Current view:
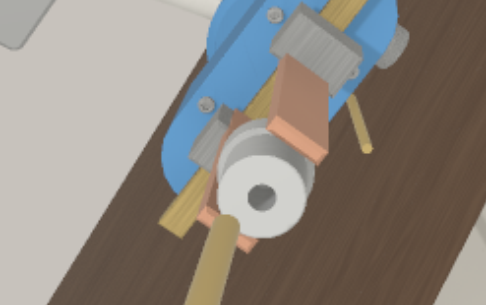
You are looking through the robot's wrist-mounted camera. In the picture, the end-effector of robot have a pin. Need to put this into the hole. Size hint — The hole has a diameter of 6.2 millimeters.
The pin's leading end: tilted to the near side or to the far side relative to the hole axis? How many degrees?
Near side, 2°
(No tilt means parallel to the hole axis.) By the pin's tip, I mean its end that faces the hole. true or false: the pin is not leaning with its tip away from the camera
true
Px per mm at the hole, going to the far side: 4.4
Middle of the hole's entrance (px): (261, 197)
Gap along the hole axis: 2.18 cm
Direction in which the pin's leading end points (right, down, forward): [-0.07, -0.28, 0.96]
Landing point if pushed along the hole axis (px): (234, 190)
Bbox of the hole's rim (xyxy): [247, 184, 276, 211]
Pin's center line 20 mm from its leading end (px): (212, 271)
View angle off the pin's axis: 23°
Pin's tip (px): (225, 227)
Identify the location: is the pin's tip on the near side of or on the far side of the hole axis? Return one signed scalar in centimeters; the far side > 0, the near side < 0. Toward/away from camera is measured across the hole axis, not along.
-0.06
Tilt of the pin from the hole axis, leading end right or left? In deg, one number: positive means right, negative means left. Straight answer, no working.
1
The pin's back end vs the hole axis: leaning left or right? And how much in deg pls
Left, 1°
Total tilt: 2°
